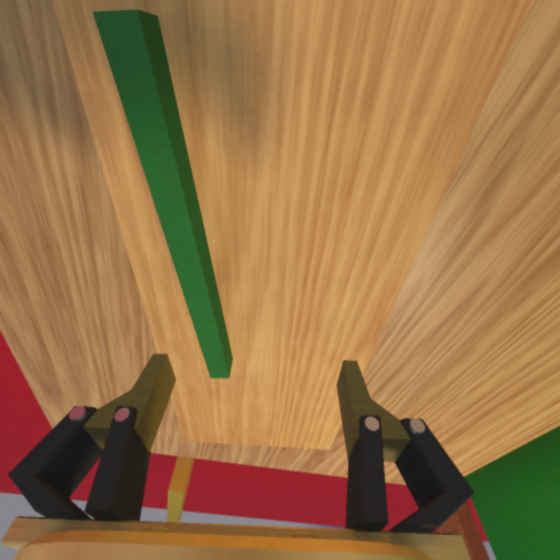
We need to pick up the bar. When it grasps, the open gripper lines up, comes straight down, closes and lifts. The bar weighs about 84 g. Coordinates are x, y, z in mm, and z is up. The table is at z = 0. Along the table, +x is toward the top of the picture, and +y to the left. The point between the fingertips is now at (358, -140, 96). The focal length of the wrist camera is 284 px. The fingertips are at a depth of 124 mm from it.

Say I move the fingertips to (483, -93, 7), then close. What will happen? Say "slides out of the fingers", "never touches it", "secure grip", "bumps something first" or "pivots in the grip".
secure grip

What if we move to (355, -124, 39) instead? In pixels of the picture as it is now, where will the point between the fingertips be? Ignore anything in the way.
(236, 289)

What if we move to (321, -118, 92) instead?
(218, 402)
